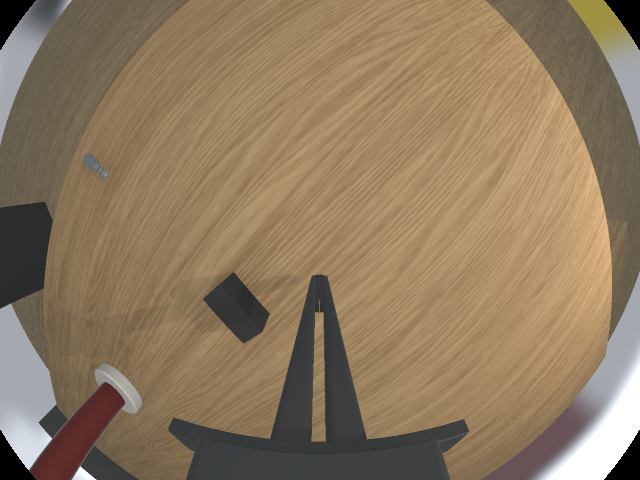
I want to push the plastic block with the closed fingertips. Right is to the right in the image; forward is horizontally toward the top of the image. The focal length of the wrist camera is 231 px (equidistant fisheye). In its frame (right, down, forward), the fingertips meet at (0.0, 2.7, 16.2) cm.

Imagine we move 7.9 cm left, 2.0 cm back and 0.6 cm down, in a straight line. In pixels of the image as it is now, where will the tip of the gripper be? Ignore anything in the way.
(221, 296)

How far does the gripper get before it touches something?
About 5.0 cm
